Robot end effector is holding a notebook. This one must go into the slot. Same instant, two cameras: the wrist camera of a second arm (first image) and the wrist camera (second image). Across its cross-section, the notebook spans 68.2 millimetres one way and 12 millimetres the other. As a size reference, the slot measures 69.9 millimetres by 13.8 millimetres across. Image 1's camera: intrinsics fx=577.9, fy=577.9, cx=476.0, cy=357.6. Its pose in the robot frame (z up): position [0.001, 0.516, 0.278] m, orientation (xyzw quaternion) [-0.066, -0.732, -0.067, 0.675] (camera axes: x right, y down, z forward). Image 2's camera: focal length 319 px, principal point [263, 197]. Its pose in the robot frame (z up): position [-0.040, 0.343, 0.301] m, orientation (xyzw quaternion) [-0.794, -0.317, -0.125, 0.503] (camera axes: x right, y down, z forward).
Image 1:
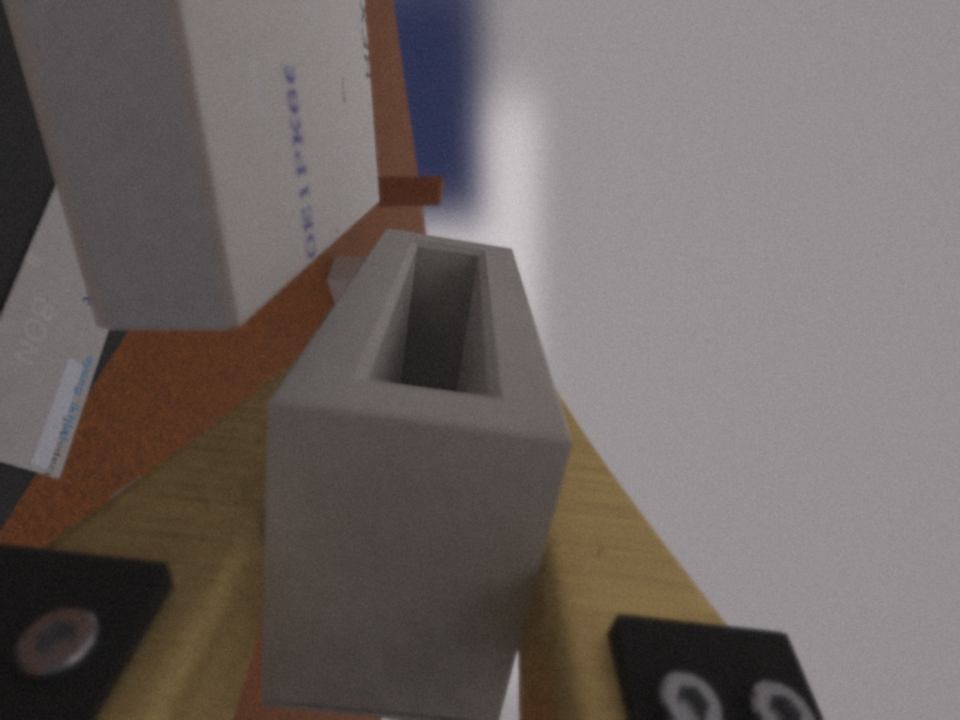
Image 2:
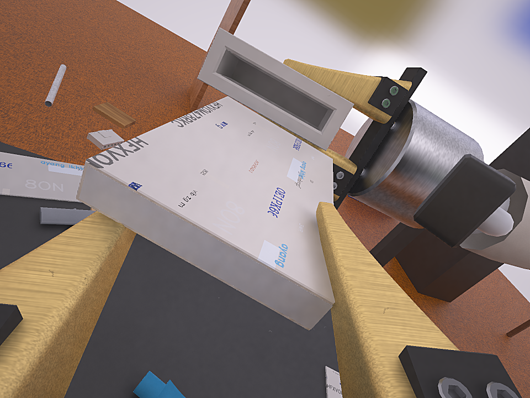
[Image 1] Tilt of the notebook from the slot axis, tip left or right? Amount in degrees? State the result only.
10 degrees right
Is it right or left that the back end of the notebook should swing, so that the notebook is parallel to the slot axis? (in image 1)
Right
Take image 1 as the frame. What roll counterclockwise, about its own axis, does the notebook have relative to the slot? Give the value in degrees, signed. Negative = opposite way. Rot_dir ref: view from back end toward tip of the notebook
-2
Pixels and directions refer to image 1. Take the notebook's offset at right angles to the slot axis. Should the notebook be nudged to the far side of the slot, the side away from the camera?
Yes
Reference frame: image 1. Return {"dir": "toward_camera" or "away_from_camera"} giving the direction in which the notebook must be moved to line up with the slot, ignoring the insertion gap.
{"dir": "away_from_camera"}
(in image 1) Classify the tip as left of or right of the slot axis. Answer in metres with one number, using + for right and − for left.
-0.0226
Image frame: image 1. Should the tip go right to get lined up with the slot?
Yes
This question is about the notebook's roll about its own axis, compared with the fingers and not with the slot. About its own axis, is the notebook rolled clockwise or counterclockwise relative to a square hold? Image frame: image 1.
Clockwise
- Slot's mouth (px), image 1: [442, 291]
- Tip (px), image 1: [293, 241]
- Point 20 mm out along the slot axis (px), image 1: [460, 167]
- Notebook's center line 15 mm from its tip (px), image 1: [277, 123]
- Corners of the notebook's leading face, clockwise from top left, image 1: [97, 329], [316, 203], [379, 202], [240, 329]
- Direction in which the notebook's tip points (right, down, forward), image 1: [0.01, 0.92, 0.40]
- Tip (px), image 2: [275, 136]
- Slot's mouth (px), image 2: [274, 91]
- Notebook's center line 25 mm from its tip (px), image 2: [267, 148]
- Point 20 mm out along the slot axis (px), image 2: [271, 89]
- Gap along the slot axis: 0.0079 m
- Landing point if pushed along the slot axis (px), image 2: [276, 135]
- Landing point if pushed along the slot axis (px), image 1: [291, 296]
